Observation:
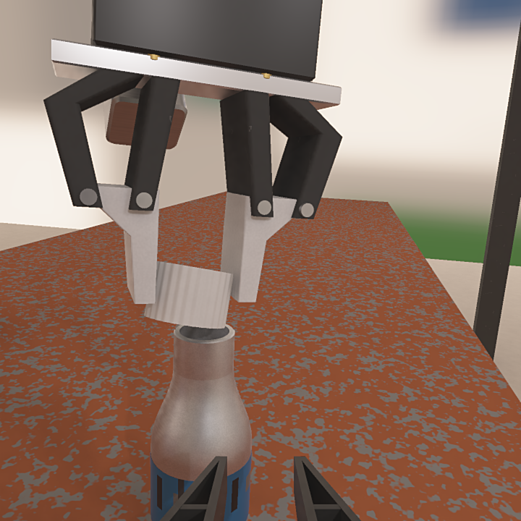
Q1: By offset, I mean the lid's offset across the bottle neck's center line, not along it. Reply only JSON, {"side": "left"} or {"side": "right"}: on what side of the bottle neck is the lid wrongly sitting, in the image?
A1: {"side": "left"}

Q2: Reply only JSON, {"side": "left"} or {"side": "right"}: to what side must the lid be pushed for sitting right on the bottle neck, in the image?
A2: {"side": "right"}

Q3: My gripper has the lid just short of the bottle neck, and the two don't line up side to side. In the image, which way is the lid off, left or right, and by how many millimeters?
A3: Left, 6.7 mm

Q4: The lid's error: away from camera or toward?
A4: Toward the camera.

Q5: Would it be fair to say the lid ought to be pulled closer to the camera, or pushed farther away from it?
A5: pushed

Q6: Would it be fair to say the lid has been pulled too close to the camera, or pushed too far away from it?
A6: pulled

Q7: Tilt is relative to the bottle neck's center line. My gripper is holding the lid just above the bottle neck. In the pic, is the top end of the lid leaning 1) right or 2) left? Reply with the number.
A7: 1

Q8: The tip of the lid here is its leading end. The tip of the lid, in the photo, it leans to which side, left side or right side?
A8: left

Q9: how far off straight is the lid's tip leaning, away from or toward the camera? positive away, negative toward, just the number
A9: -14°

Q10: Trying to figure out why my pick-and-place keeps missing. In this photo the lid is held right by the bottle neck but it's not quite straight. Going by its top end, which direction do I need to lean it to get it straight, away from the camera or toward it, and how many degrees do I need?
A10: Toward the camera, 14°
